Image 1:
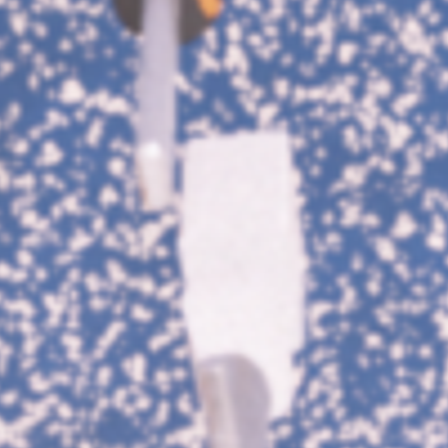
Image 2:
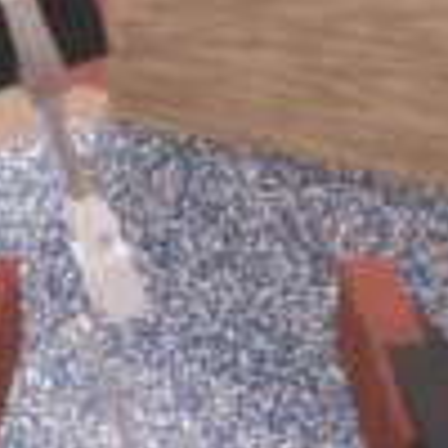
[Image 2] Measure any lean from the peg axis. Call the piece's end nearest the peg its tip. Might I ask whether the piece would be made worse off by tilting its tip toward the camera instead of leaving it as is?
No
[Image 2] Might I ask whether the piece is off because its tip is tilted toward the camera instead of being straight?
No
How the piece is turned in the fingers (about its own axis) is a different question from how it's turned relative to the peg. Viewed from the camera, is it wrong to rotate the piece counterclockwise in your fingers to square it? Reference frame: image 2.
Yes
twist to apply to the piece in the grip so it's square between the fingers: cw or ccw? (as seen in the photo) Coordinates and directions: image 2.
cw
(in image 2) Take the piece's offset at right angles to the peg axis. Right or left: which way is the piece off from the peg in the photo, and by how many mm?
Right, 7 mm
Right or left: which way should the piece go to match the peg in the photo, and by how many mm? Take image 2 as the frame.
Left, 7 mm
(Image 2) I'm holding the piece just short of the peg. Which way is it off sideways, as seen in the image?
Right.
